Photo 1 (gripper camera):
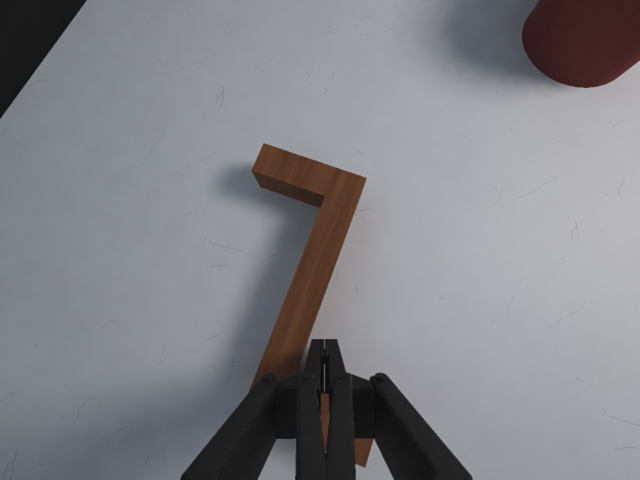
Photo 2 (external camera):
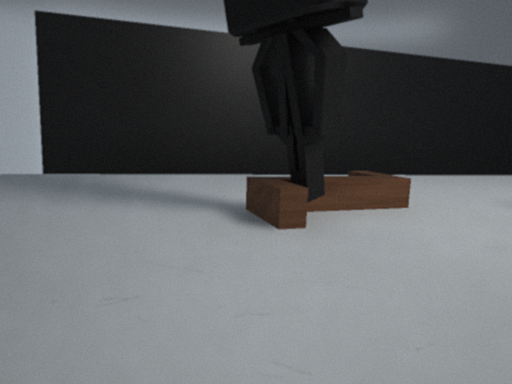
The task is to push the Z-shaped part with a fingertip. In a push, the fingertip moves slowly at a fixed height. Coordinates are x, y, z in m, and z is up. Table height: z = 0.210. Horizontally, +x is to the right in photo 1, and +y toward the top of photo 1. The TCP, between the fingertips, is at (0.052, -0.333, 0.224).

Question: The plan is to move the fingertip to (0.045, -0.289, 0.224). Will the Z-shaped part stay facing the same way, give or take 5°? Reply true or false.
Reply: true

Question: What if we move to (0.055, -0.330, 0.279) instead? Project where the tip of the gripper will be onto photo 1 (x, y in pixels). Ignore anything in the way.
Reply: (334, 372)
